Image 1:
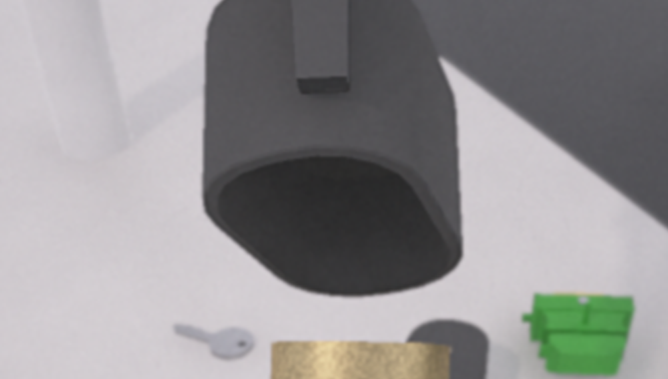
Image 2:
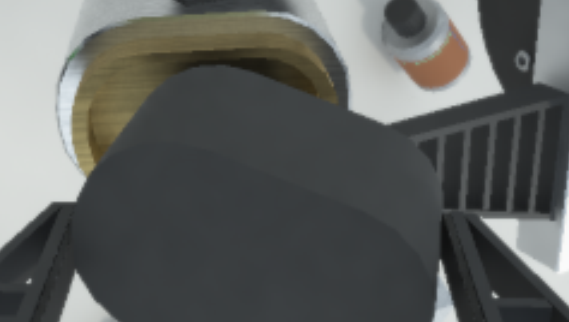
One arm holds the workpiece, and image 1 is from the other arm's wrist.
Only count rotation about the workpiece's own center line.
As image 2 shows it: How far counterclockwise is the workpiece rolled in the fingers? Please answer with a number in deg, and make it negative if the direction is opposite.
-17
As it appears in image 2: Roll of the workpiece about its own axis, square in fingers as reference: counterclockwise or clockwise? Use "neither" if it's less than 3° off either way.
Clockwise
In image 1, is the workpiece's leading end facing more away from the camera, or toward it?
Toward
